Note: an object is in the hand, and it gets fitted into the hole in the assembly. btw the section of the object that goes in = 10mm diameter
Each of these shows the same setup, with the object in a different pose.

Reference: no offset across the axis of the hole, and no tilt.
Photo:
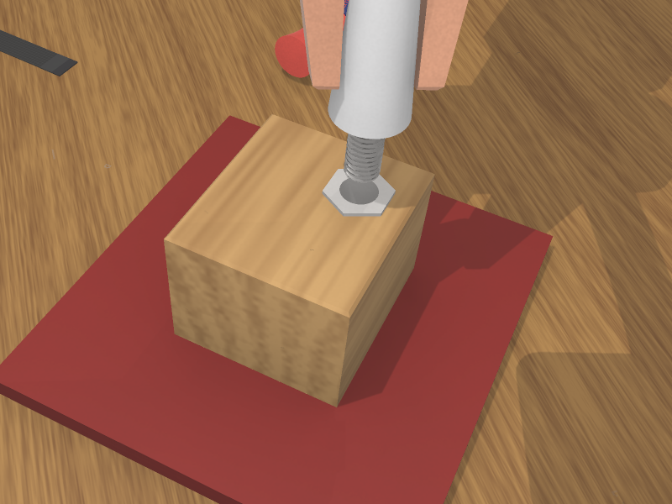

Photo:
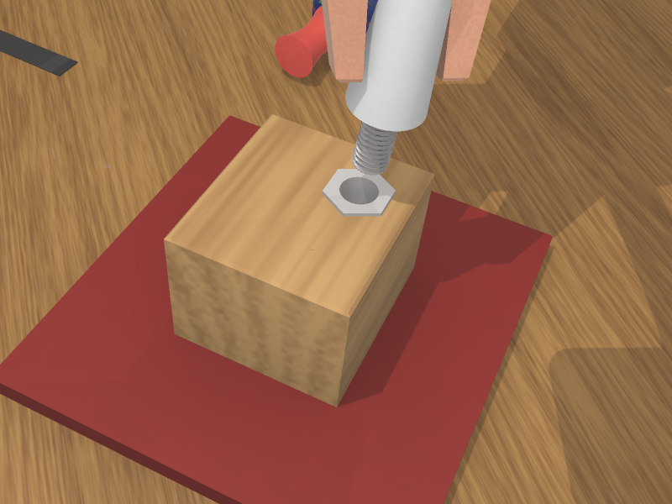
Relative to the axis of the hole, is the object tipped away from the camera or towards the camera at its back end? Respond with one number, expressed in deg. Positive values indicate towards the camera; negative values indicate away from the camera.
-1

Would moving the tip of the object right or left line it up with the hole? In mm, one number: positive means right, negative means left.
-1.7

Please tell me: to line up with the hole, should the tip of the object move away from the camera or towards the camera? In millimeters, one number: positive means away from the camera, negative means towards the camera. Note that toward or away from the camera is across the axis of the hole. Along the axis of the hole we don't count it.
-1.5

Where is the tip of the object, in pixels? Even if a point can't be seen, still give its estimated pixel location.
[369, 163]

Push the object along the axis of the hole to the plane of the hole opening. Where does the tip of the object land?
[365, 187]

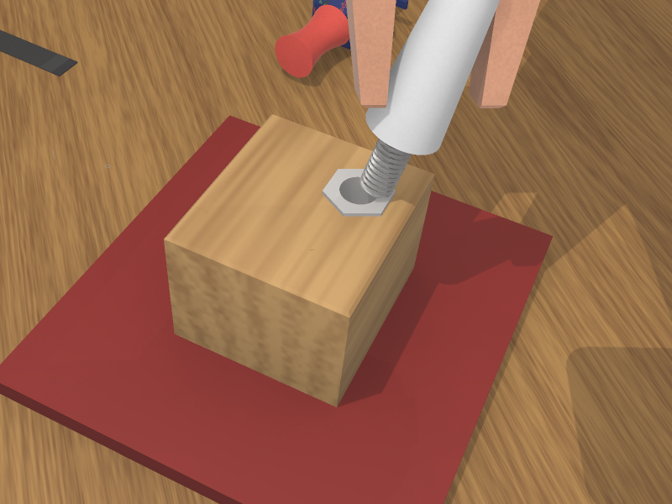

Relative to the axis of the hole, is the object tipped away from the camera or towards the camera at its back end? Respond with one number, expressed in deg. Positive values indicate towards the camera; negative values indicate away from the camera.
-7

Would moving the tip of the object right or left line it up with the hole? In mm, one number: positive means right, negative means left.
-4.3

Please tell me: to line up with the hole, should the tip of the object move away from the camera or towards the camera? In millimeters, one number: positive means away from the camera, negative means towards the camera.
-0.8

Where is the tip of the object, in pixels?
[375, 187]

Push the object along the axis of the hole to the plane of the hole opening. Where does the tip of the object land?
[374, 190]

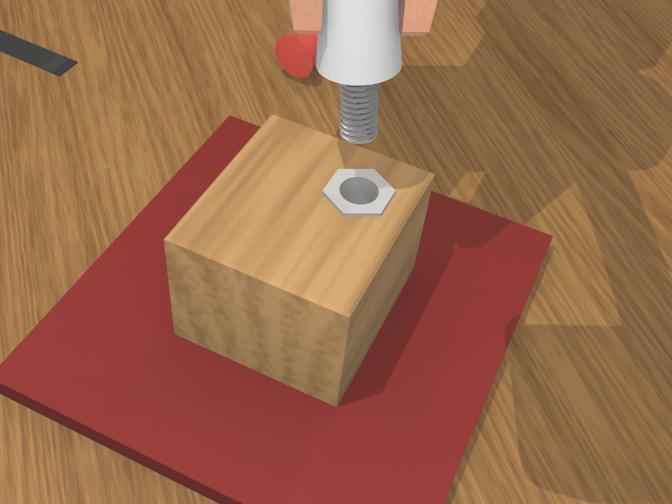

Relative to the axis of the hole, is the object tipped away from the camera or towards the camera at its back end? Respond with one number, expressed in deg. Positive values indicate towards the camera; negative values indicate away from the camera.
-7

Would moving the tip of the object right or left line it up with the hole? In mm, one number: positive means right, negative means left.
2.0

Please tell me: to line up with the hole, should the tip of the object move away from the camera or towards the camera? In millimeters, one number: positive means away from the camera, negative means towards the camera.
-1.7

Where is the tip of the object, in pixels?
[358, 134]

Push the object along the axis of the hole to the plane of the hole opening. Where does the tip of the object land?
[352, 185]

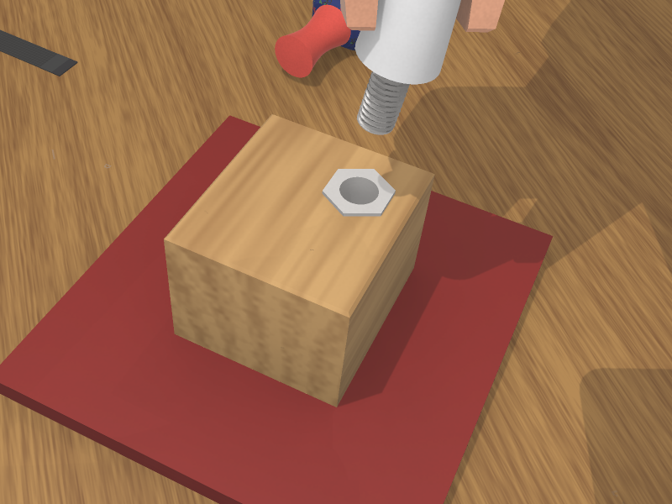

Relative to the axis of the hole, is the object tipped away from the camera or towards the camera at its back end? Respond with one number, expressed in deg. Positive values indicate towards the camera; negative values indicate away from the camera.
-2

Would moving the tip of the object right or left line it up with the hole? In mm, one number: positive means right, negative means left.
-1.7

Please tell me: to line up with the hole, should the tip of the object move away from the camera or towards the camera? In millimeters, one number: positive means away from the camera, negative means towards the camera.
0.6

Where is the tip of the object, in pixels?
[375, 123]

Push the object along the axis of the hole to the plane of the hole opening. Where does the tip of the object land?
[365, 192]

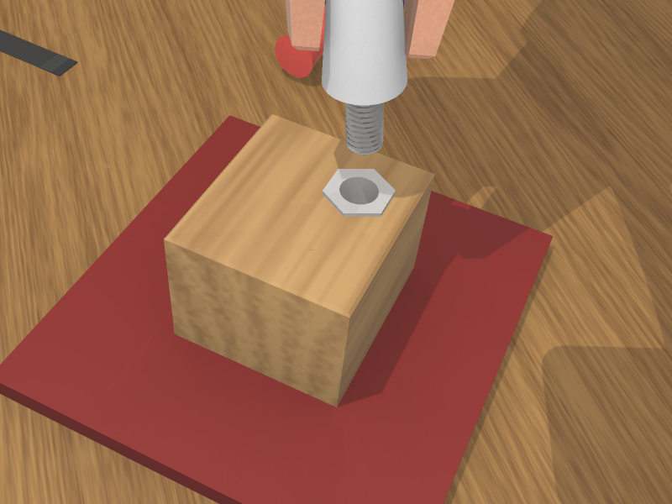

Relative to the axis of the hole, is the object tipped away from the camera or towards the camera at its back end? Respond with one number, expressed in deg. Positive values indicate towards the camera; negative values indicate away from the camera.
-1

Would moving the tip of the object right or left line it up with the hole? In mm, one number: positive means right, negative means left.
0.2

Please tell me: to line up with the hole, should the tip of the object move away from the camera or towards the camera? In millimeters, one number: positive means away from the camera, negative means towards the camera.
-1.9

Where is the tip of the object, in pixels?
[364, 143]

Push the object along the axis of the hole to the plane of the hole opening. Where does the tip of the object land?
[358, 185]

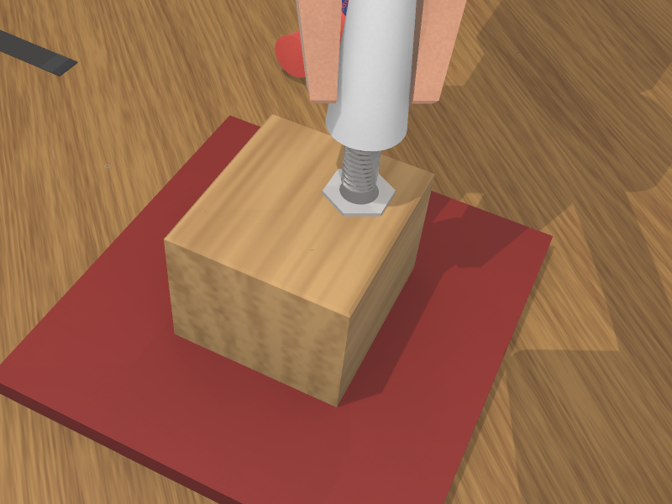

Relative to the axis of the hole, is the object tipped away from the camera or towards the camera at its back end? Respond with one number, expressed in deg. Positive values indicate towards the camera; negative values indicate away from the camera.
0

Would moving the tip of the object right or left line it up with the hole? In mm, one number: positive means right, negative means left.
0.5

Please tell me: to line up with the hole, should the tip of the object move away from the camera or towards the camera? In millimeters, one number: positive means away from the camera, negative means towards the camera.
-1.4

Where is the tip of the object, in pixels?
[358, 181]

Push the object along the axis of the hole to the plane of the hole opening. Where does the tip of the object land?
[358, 186]

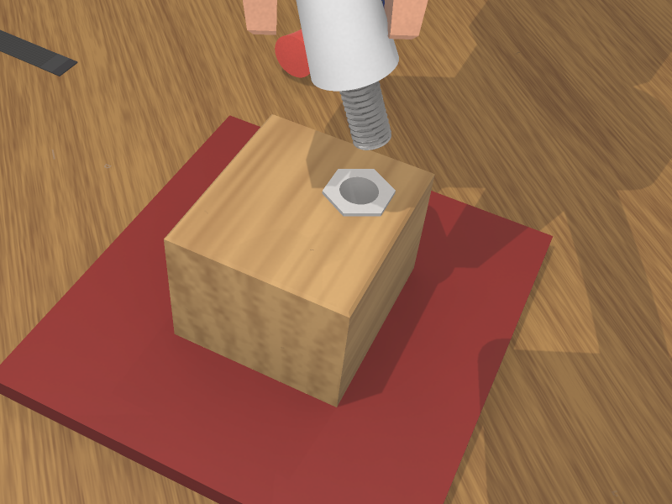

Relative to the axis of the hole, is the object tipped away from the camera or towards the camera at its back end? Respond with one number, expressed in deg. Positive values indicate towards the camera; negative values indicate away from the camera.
-7

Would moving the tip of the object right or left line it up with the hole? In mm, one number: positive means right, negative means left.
-1.7

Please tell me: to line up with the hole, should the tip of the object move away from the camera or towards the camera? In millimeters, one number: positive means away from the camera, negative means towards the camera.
6.7

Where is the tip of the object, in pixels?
[372, 139]

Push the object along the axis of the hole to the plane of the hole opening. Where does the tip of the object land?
[362, 208]
